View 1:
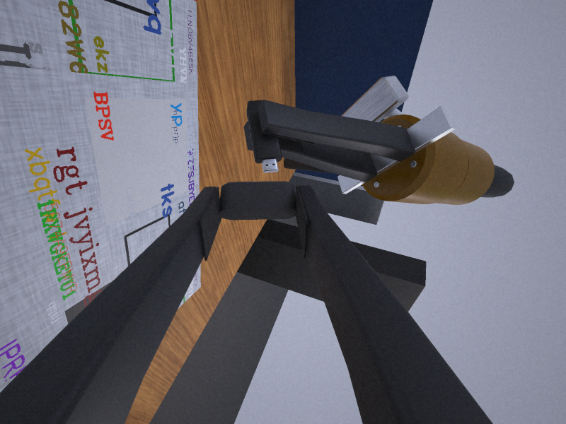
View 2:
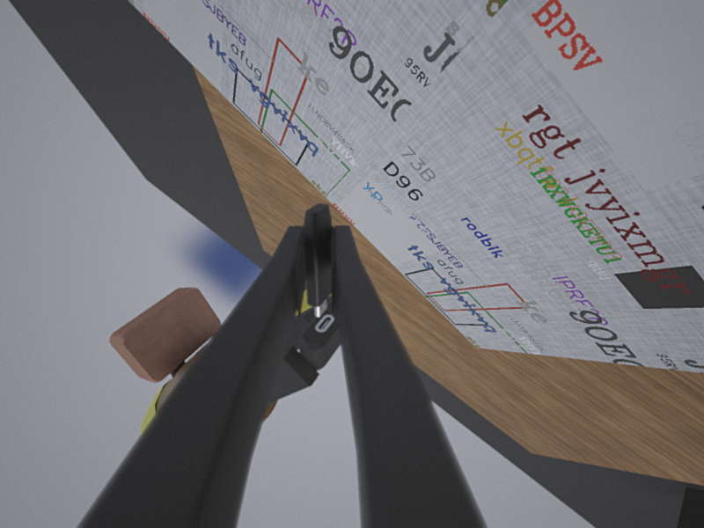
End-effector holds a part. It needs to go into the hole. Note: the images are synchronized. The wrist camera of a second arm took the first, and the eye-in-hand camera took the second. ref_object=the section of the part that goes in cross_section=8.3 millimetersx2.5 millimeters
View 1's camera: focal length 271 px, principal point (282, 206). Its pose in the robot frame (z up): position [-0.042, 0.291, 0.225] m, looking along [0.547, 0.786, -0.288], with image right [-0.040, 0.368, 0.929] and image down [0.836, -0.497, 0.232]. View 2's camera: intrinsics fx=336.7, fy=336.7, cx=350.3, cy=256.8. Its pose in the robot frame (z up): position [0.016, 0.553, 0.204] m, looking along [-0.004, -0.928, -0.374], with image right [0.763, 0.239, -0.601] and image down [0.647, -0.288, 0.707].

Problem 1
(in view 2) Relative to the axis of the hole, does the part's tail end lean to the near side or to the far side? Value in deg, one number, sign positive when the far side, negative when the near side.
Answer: 10.8
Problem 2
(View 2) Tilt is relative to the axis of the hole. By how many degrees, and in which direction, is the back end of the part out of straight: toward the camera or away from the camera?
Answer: 10.8°, away from the camera
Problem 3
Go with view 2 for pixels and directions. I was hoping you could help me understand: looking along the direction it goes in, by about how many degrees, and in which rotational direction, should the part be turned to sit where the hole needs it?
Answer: 6.8° clockwise
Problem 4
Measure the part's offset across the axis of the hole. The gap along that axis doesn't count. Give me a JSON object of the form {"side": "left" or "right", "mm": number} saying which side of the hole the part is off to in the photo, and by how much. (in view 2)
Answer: {"side": "left", "mm": 1.5}
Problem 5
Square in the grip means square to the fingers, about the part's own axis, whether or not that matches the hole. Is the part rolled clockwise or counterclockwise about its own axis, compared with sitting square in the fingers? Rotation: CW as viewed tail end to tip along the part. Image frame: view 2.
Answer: clockwise
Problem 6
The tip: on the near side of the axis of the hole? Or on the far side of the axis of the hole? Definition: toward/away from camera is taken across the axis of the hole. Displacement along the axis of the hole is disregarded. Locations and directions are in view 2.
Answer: near side
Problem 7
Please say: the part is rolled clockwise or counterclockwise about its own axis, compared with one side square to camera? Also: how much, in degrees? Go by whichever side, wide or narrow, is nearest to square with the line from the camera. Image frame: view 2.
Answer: clockwise, 27.1 degrees
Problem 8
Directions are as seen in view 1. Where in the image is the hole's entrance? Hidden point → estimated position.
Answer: (266, 186)
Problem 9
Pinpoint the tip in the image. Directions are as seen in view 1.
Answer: (271, 171)
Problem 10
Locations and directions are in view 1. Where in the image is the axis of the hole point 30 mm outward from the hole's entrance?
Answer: (266, 140)
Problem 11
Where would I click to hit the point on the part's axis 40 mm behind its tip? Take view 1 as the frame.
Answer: (259, 111)
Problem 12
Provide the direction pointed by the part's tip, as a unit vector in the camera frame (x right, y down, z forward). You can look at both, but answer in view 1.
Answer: [0.19, 0.92, -0.34]
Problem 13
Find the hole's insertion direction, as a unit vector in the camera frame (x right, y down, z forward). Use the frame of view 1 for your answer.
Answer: [0.03, 0.89, -0.45]
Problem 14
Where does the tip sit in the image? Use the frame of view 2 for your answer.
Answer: (320, 312)
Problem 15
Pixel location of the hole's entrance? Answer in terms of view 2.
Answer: (324, 323)
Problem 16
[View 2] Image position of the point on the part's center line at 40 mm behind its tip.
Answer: (317, 222)
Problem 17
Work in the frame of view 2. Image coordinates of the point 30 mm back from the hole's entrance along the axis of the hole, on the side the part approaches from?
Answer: (323, 270)
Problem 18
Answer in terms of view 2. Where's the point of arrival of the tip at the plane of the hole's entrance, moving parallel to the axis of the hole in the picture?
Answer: (321, 326)
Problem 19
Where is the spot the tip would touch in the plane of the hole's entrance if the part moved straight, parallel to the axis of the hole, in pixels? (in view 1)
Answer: (271, 186)
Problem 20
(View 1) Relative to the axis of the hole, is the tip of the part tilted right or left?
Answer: right
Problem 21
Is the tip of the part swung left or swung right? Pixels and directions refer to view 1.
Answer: It's swung right.
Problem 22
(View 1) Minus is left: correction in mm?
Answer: -2.5 mm
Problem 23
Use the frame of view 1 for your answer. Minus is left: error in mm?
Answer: 2.5 mm
